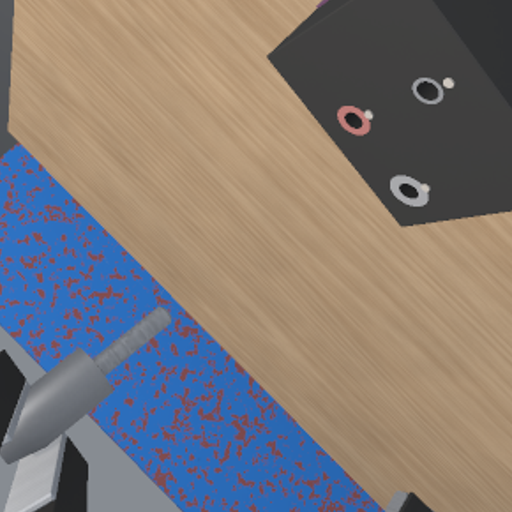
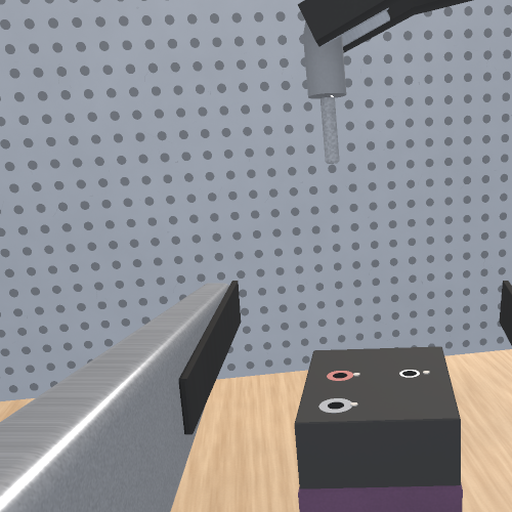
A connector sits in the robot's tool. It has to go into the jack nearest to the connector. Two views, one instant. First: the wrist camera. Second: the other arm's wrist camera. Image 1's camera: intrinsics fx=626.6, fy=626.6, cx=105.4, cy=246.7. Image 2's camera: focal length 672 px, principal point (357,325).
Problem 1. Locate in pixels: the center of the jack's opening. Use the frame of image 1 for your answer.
(353,120)
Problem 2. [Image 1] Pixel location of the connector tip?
(166,312)
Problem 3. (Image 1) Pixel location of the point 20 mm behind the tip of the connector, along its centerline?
(87,376)
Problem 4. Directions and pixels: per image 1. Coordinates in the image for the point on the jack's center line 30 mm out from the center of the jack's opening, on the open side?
(272,206)
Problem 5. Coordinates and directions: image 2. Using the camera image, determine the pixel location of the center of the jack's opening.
(340,375)
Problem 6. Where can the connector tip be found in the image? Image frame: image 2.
(332,163)
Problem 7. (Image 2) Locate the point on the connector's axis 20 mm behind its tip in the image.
(326,88)
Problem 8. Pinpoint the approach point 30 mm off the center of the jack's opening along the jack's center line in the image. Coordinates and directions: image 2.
(334,281)
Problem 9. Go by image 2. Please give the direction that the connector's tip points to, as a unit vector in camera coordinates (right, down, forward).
[0.07, 0.98, 0.19]
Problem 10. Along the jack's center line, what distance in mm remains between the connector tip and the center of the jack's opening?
63.6 mm
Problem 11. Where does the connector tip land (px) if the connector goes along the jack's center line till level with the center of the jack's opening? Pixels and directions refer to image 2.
(344,374)
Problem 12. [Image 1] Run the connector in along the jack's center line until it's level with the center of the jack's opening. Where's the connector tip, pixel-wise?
(354,115)
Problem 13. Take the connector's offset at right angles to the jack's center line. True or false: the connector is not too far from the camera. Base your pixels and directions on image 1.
True
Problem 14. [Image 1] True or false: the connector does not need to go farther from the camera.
False
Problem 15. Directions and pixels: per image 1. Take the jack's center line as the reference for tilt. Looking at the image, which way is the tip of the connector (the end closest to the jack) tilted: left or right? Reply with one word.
right
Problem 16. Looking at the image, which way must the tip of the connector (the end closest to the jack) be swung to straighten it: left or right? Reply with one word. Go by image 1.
left
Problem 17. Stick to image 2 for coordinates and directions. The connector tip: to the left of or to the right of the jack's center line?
right
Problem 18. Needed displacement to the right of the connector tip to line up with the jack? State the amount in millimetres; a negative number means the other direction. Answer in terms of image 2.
-1.3
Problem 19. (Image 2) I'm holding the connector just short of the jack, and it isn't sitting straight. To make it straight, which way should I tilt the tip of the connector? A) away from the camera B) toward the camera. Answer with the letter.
A
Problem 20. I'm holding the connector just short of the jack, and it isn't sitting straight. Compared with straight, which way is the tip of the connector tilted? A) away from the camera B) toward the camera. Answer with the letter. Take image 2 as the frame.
B
